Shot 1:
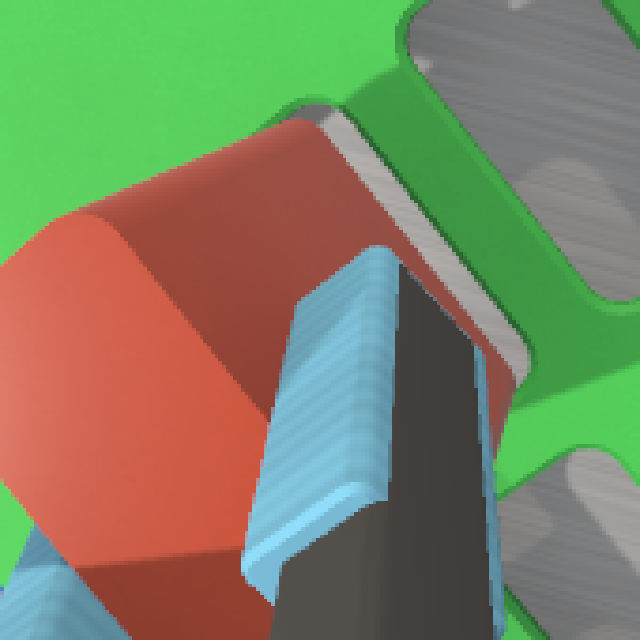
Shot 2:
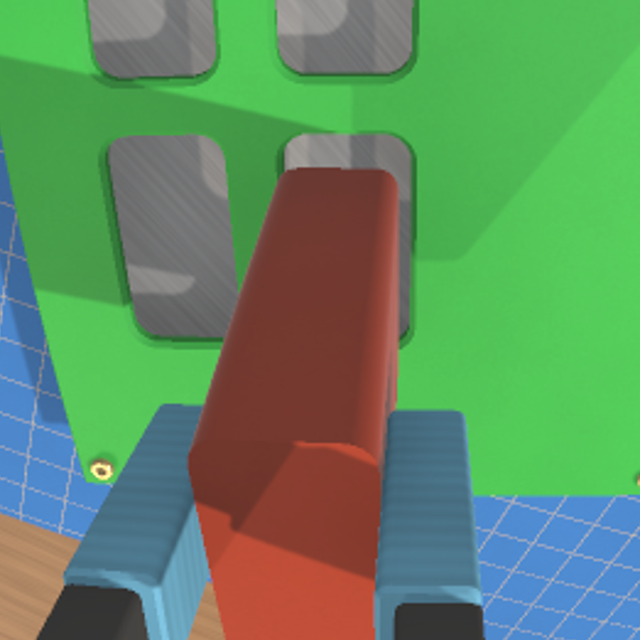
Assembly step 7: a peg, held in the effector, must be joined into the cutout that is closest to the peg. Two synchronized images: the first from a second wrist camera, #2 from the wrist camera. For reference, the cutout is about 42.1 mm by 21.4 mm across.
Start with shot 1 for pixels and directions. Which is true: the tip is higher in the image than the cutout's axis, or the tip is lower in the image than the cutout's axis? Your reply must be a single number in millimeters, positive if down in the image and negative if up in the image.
0

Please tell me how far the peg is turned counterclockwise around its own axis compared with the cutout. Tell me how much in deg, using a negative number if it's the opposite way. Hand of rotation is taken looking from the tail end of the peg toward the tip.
0
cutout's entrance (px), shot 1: (363, 284)
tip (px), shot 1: (350, 300)
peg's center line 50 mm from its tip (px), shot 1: (222, 446)
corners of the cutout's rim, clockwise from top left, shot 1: (186, 198), (321, 87), (545, 372), (404, 473)
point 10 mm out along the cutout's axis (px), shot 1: (346, 303)
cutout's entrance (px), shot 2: (348, 249)
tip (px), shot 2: (340, 279)
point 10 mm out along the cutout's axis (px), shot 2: (344, 279)
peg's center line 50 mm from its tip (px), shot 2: (306, 497)
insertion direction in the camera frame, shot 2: [0.01, -0.54, 0.84]
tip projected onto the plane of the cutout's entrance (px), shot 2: (345, 249)
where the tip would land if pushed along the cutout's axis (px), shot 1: (367, 281)
